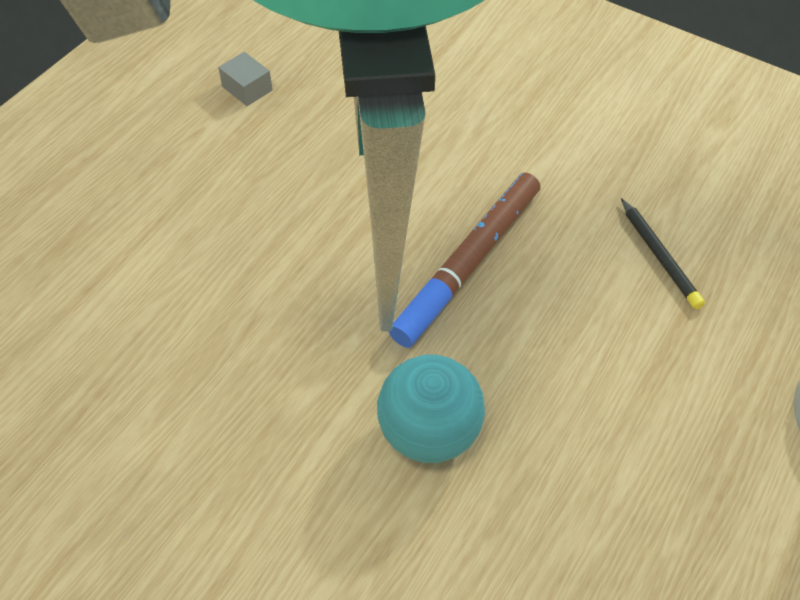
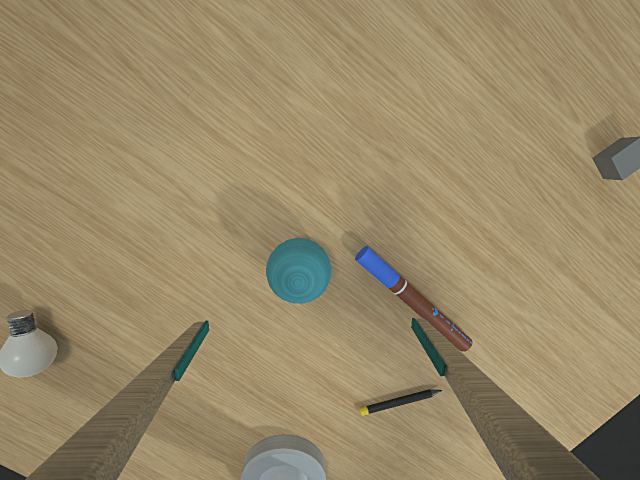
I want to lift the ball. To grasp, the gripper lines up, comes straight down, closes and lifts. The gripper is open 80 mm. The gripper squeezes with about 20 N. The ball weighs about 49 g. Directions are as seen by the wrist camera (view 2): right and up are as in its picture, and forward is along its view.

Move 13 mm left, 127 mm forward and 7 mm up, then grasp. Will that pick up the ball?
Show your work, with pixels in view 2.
Open fingertips: (250, 272) and (349, 272)
Their height above the table: 33 mm
Way in: clear.
The fingers overlap it by 21 mm from their tips.
Width at the pads: 51 mm
Once gripped, the pads press on it about 10° from head-on.
Weight: about 49 g
Center of mass: (299, 270), 1 mm horizontally from the middle of where it's gripped
The pads can hold that.
Answer: Yes.
